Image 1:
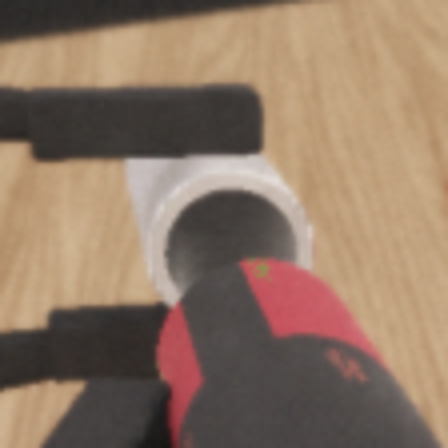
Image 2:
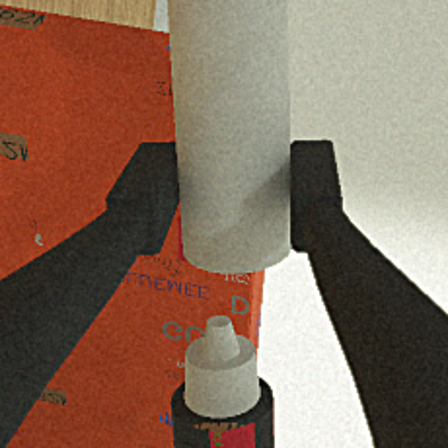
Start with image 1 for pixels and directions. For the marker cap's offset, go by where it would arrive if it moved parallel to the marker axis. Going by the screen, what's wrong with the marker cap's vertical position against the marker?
It's high

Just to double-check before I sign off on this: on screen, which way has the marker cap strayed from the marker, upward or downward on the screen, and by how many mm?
Upward, 3.1 mm
